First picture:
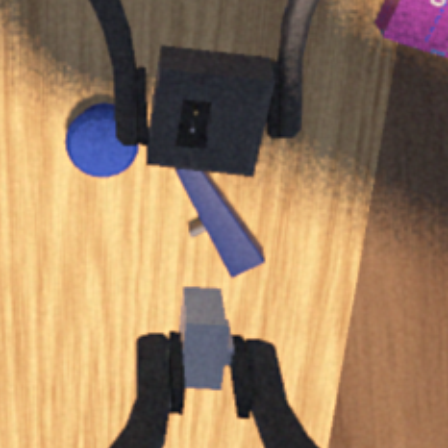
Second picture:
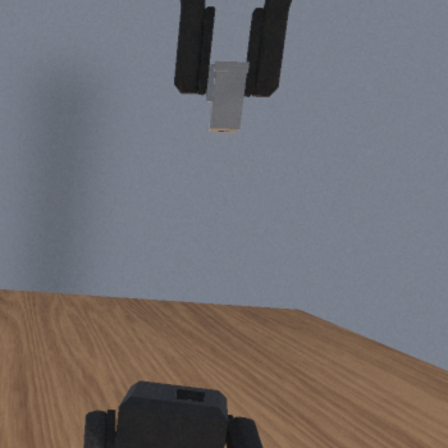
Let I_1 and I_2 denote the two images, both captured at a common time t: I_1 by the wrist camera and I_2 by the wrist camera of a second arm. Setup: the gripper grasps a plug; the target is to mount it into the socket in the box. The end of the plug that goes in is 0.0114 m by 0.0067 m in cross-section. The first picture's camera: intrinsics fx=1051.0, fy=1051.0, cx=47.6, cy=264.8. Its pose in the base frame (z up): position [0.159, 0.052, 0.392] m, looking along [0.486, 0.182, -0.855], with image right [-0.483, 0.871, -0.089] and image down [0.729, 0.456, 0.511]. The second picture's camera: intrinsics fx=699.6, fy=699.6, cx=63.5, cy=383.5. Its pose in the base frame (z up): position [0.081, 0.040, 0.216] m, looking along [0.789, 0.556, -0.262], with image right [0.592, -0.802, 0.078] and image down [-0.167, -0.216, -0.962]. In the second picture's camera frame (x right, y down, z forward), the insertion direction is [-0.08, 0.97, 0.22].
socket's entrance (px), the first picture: (194,124)
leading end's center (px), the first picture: (199,313)
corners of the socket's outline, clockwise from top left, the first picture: (183,99), (214,102), (205,149), (175,145)
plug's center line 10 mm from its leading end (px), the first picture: (202,343)
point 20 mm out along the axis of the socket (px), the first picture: (197,166)
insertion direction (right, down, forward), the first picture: [0.09, -0.55, 0.83]
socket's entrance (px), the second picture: (190,395)
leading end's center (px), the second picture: (223,131)
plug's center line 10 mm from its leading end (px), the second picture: (228,85)
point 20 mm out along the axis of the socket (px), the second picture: (200,314)
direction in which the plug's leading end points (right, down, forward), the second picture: [-0.05, 0.95, 0.31]
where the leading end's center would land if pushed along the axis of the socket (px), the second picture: (191,389)
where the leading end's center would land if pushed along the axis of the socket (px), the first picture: (189,152)

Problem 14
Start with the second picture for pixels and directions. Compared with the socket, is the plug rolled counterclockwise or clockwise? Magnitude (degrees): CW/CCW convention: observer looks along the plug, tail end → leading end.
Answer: counterclockwise, 4°

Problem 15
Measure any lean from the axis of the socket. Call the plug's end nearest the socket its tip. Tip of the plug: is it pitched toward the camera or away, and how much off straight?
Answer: Away, 6°

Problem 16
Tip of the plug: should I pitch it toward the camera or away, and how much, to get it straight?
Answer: Toward, 6°

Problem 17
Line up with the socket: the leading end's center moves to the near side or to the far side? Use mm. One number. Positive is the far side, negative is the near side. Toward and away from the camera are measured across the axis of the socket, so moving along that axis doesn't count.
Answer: -7.0

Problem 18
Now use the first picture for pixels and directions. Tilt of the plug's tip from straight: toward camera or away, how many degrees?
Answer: Away, 5°

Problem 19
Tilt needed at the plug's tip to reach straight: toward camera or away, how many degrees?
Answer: Toward, 5°

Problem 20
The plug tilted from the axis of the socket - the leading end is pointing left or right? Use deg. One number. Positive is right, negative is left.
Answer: -2
